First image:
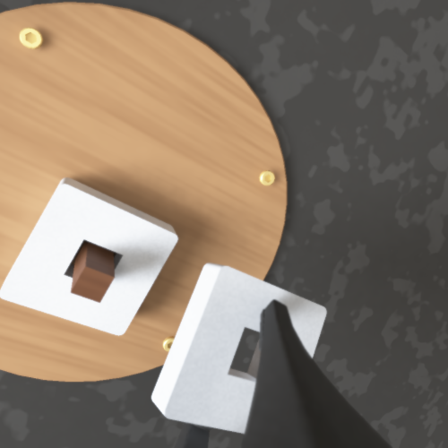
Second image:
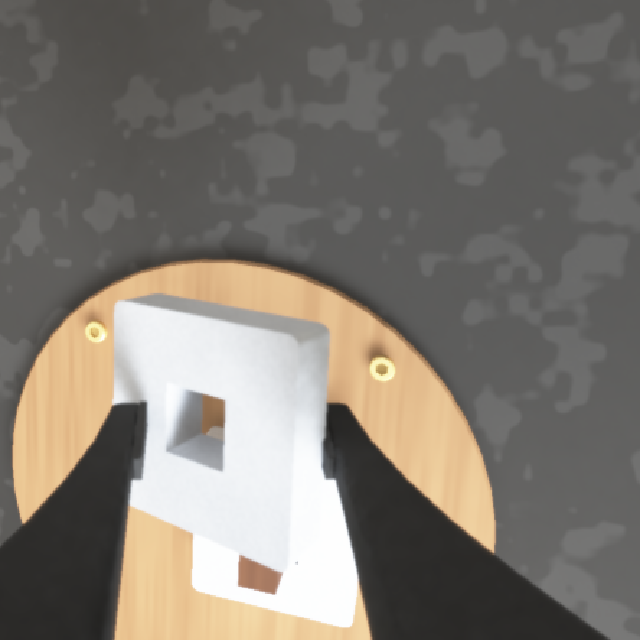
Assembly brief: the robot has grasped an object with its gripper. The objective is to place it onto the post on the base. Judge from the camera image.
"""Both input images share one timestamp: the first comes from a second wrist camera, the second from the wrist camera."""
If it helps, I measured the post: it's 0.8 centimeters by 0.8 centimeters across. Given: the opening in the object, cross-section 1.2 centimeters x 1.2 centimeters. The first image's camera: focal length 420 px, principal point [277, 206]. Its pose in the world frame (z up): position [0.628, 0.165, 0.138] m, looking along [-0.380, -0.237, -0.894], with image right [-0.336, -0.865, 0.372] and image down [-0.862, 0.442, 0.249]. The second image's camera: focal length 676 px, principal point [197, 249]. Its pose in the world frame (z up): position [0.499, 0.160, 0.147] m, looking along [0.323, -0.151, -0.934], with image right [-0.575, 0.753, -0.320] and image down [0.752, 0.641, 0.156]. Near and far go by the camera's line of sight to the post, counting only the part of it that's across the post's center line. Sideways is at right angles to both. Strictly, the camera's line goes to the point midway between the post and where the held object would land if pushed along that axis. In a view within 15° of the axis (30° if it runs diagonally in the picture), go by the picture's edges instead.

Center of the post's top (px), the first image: [92, 285]
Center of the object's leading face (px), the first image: [237, 346]
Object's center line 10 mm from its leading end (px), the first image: [255, 356]
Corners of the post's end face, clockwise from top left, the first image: [85, 266], [114, 277], [100, 303], [70, 292]
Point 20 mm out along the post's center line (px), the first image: [90, 323]
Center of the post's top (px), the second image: [257, 573]
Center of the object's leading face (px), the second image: [230, 409]
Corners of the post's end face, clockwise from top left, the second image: [238, 550], [277, 559], [275, 595], [237, 586]
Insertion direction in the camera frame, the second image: [0.32, -0.16, 0.93]
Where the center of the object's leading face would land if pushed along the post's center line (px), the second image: [249, 383]
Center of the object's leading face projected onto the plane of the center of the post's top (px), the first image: [224, 322]
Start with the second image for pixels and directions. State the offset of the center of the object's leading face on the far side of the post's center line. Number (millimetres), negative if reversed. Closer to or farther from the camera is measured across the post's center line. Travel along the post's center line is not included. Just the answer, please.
-35.4
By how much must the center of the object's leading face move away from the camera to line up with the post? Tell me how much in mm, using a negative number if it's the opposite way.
35.4
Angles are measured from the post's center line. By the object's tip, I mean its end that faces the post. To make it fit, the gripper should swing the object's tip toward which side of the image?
Left
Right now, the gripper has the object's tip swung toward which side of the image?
Right
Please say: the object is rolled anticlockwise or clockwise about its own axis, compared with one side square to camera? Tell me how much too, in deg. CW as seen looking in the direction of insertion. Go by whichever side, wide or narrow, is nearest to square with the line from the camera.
Clockwise, 34°
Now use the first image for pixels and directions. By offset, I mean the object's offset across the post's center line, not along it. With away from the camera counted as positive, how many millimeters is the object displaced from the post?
24.3 mm
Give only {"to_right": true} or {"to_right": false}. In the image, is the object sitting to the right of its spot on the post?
{"to_right": true}
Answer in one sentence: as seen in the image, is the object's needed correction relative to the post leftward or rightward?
Its needed correction is leftward.
